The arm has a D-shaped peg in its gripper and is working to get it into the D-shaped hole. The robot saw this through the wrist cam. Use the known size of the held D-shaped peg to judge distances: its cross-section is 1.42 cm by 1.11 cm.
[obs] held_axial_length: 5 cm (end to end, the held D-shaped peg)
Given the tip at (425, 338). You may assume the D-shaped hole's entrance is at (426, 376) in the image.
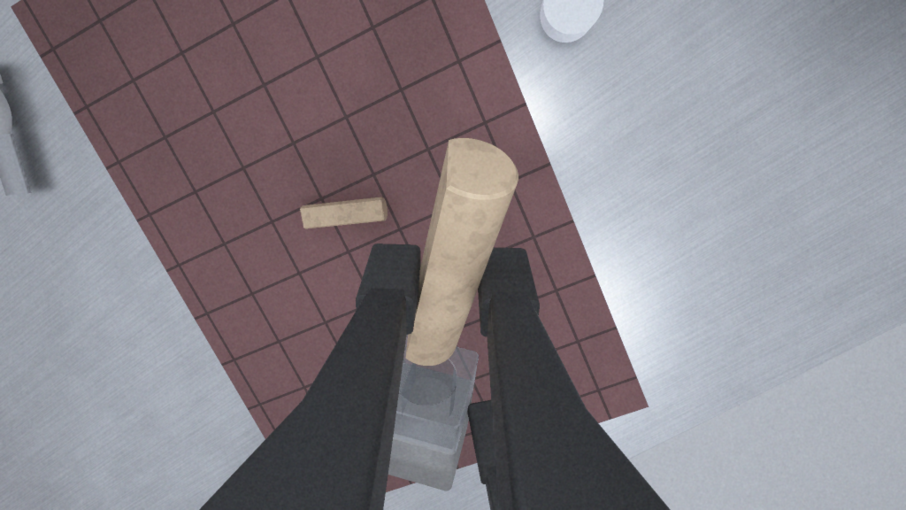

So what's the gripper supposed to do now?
Swing the D-shaped peg's back end 8° left and 4° farther from the camera, pivoting on its tip. Roll it 14° clockwise, as seen from its back end. Move the D-shaped peg 4.0 mm farther from the camera. Then slide it straight in.
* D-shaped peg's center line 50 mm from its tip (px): (474, 165)
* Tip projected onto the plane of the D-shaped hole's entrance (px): (424, 390)
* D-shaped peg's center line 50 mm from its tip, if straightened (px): (430, 147)
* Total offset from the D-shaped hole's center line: 4.0 mm
